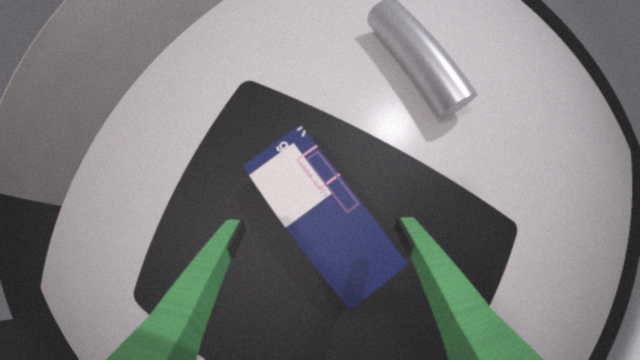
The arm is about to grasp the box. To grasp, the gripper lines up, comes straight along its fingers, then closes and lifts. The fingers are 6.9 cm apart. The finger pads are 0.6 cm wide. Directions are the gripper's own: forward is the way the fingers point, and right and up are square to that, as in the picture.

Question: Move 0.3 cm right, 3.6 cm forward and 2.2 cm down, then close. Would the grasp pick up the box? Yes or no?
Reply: No
